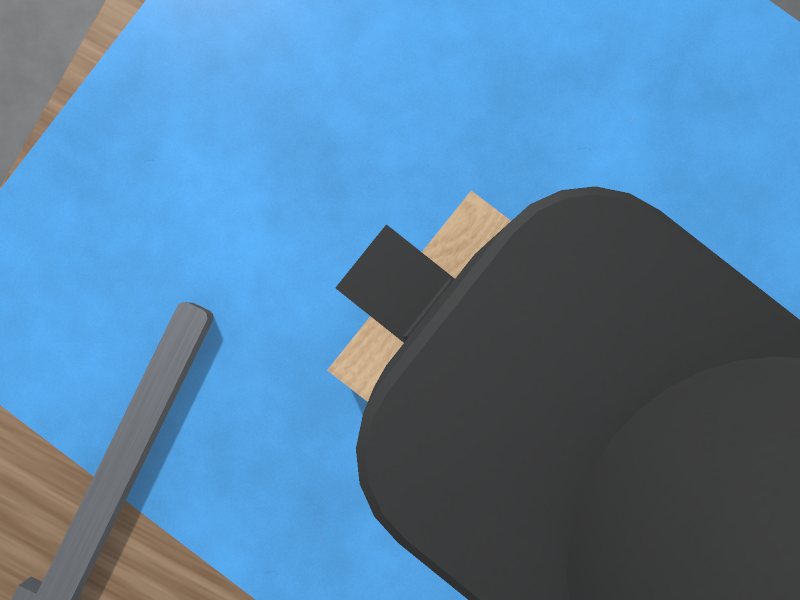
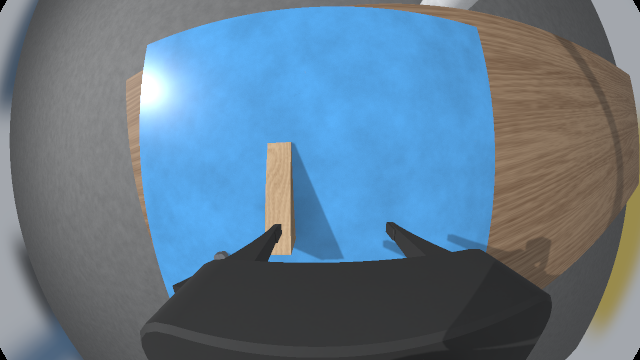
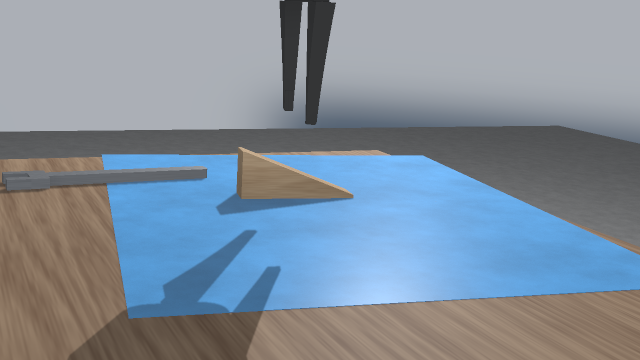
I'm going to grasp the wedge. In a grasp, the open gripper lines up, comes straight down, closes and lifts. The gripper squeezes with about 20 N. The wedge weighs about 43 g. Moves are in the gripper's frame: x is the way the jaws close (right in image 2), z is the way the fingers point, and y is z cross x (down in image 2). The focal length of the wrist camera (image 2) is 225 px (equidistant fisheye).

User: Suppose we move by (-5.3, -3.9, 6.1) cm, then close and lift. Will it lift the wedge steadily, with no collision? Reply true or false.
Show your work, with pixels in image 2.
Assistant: Open fingertips: (241, 173) and (318, 171)
Their height above the table: 2.3 cm
Way in: clear.
Between the pads: nothing. They close 0.7 cm short of it.
Answer: false

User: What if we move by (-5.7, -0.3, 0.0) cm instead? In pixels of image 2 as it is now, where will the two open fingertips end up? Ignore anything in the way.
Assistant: (214, 222) and (313, 225)

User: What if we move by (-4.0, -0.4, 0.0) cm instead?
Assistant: (233, 222) and (335, 223)
